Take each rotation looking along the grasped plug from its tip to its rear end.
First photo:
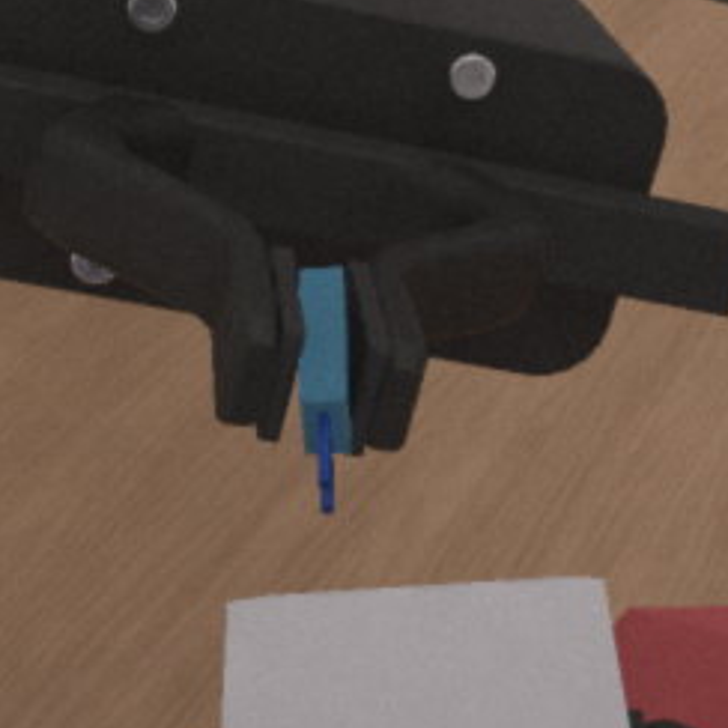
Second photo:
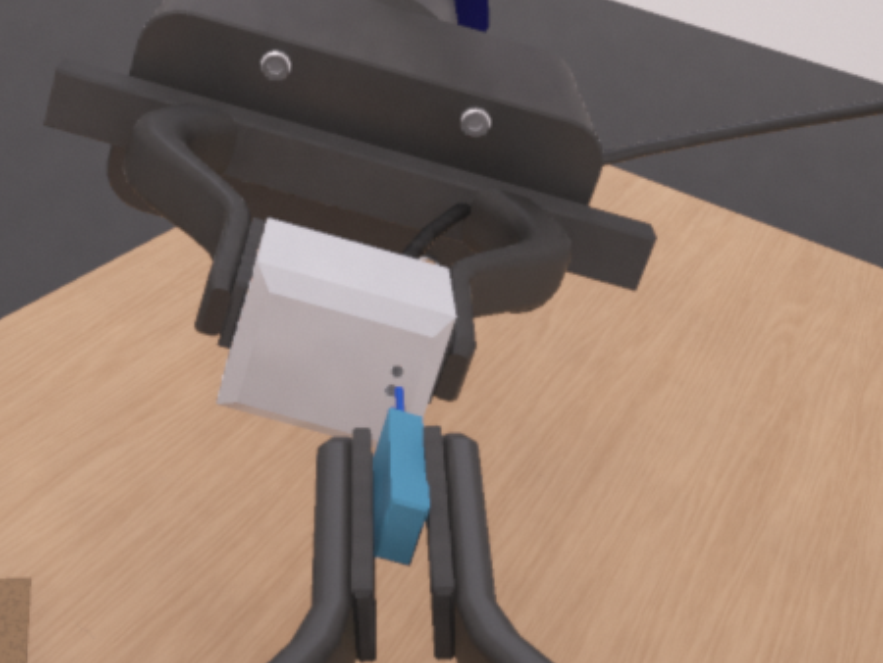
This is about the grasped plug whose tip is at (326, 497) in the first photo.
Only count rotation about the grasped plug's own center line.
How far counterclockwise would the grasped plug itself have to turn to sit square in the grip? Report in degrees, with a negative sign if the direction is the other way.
-18.6

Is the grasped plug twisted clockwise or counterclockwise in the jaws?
Counterclockwise
